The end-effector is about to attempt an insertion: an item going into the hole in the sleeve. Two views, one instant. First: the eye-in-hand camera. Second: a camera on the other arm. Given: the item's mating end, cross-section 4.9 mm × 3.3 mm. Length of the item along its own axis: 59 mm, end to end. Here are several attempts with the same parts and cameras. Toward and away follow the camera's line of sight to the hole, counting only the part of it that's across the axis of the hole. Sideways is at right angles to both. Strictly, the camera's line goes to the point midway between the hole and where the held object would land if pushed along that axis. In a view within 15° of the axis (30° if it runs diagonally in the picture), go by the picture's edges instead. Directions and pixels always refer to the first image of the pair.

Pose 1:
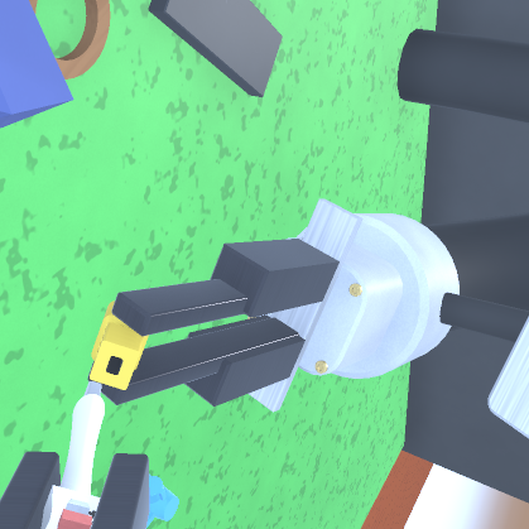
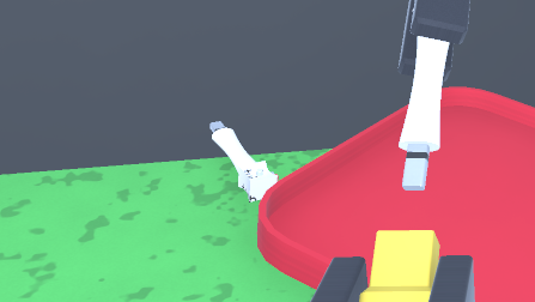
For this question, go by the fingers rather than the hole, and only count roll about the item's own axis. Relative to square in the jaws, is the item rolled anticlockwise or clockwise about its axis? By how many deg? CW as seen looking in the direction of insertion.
21 degrees clockwise
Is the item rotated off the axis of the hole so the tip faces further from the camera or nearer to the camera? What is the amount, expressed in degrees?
2 degrees further
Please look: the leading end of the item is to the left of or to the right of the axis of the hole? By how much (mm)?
3.5 mm left
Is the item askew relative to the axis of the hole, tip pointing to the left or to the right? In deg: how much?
3 degrees left
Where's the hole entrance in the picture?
[114, 365]
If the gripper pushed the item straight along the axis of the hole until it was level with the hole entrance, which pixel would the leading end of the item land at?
[100, 365]
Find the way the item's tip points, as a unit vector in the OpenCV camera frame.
[-0.09, -0.24, 0.97]

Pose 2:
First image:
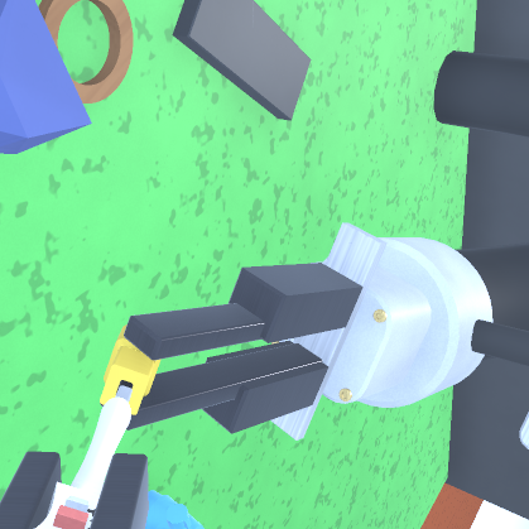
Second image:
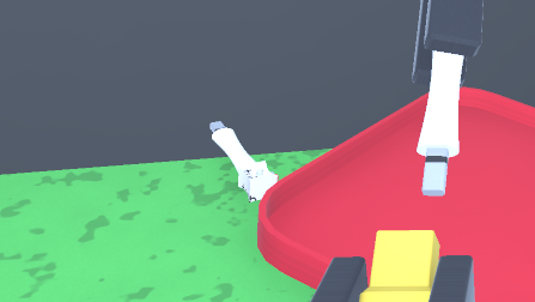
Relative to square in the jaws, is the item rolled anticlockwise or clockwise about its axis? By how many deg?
17 degrees clockwise
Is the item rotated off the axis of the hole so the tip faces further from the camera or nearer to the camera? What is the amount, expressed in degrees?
1 degree further
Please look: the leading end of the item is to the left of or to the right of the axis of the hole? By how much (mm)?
0.4 mm right
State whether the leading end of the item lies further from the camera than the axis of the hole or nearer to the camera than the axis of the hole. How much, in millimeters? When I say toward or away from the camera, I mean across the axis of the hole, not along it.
4.3 mm nearer
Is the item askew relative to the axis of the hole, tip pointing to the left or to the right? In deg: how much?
1 degree right
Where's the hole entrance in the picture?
[124, 389]
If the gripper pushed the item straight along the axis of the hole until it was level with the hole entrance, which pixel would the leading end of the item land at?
[131, 375]
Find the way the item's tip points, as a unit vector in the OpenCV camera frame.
[0.05, -0.21, 0.98]

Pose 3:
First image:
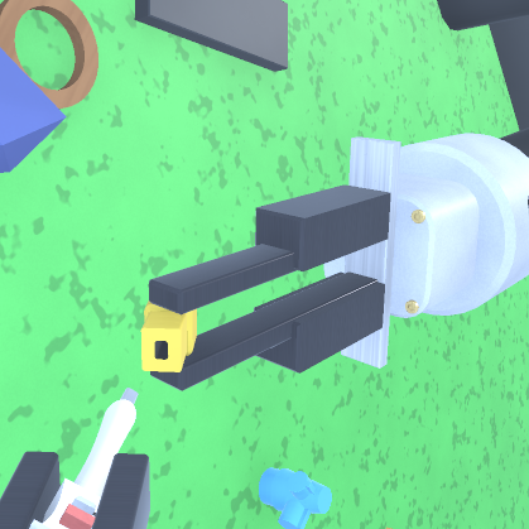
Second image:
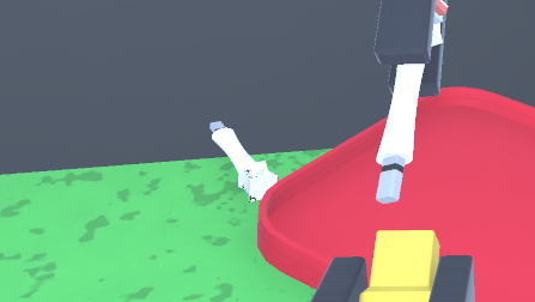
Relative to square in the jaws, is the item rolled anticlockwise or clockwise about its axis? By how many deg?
29 degrees clockwise
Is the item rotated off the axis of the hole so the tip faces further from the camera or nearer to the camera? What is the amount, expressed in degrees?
2 degrees further
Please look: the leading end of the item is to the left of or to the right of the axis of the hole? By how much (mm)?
3.3 mm left
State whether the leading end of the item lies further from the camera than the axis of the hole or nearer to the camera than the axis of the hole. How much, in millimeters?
9.2 mm further
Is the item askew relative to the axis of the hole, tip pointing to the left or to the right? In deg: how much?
1 degree right
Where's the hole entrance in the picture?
[161, 350]
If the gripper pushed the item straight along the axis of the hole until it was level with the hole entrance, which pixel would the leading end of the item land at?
[137, 375]
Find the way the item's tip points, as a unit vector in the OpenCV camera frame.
[0.07, -0.19, 0.98]

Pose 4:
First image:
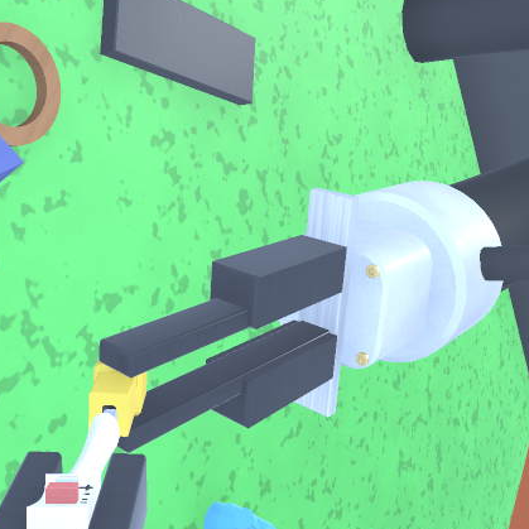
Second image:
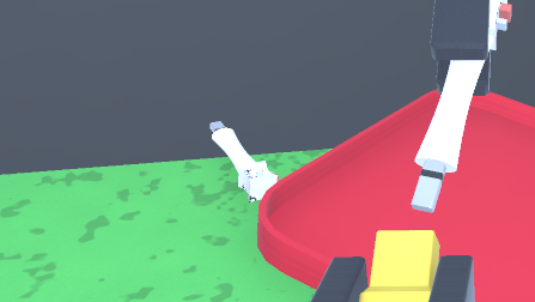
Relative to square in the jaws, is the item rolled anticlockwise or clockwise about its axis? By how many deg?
0 degrees
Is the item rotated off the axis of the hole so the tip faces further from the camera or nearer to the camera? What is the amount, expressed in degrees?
12 degrees further
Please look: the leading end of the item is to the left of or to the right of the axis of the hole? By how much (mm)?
0.8 mm right
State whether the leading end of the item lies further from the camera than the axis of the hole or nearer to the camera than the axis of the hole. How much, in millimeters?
2.8 mm nearer
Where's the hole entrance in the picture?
[109, 414]
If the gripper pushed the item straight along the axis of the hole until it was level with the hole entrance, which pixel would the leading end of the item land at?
[115, 406]
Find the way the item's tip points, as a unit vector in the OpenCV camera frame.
[-0.01, -0.03, 1.00]

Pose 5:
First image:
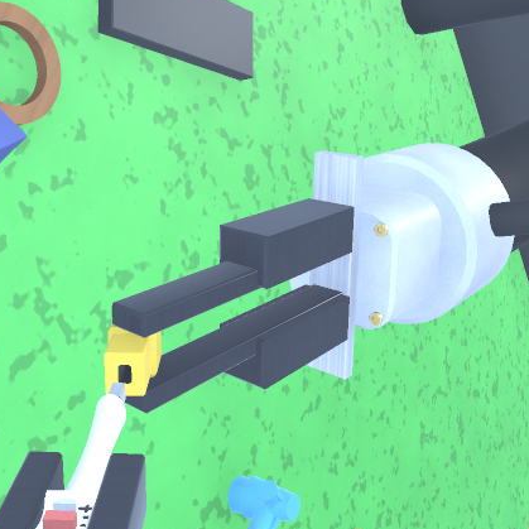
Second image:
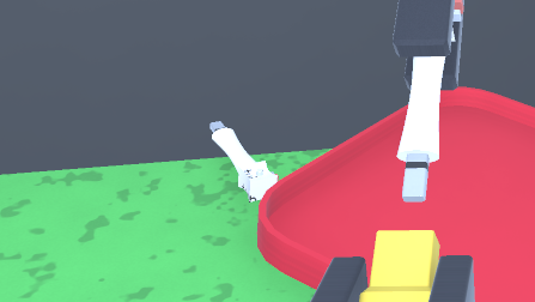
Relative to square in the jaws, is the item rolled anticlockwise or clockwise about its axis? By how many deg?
0 degrees
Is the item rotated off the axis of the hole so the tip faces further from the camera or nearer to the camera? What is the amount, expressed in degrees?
0 degrees
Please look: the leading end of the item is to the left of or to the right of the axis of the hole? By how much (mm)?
0.0 mm
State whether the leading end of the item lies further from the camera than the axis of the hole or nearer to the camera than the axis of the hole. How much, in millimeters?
0.0 mm
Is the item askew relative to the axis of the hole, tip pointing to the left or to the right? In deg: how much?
0 degrees
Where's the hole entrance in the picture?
[124, 374]
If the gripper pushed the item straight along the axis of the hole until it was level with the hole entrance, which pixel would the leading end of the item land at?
[124, 374]
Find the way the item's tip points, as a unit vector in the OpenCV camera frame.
[0.03, -0.24, 0.97]
